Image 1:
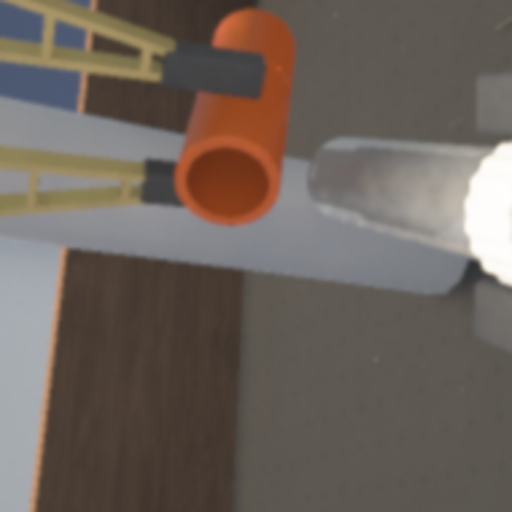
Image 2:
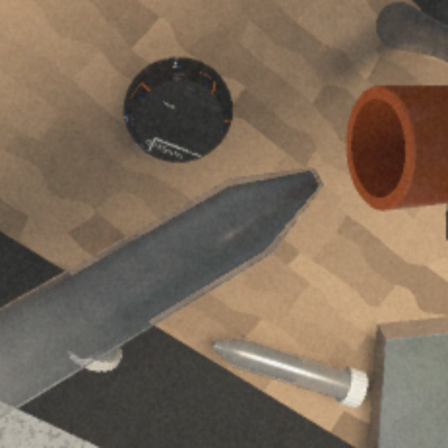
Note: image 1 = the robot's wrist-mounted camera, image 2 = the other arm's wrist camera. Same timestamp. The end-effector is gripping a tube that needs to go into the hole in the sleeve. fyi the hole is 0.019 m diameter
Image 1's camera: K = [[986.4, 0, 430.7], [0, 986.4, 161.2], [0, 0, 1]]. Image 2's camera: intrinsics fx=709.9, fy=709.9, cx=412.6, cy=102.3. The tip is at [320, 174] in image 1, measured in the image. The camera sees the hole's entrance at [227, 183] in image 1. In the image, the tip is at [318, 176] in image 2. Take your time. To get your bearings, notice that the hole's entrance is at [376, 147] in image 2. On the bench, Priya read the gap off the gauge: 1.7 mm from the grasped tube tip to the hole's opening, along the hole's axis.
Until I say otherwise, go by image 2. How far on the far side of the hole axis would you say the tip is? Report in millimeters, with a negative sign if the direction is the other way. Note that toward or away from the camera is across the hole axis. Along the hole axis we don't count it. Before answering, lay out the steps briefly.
Image 2: tip at [318, 176], hole at [376, 147]
Image 1: tip at [320, 174], hole at [227, 183]
Let g be the gap along the axis, d the offset away from image 2's camera, and s the offset downward in image 2
s ≈ 4.9 mm
In image 2 it looks 12.7 mm out along the axis: 0.84 g + 0.54 d - 0.01 s = 12.7
In image 1 it looks 20.0 mm across the axis (right is positive): 0.99 d - 0.14 s = 20.0
Solving: g = 1.7 mm, d = 20.9 mm
Answer: +20.9
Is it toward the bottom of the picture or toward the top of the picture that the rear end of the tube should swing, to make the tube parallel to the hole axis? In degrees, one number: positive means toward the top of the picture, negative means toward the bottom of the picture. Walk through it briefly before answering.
Tip at [318, 176]
50 mm back along its center line: [94, 307]
If it were straight, that would be at [59, 196]
The difference has a component of 123.5 px toward the bottom of the picture
At about 5.52 px/mm, that's 123.5 / 5.52 = 22.4 mm
Its rear end leans asin(22.4 / 50) = 27° that way, so its tip points toward the top of the picture
Answer: +27
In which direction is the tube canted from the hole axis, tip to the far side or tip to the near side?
Near side
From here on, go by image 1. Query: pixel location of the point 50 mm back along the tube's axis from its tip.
[415, 191]
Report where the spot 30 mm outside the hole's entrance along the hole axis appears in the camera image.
[212, 259]
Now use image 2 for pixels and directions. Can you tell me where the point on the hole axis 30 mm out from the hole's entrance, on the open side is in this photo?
[225, 155]
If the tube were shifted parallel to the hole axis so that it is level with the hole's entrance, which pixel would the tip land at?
[325, 175]
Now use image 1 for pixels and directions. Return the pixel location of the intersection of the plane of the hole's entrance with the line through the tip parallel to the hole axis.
[320, 170]
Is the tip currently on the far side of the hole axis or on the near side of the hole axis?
Near side
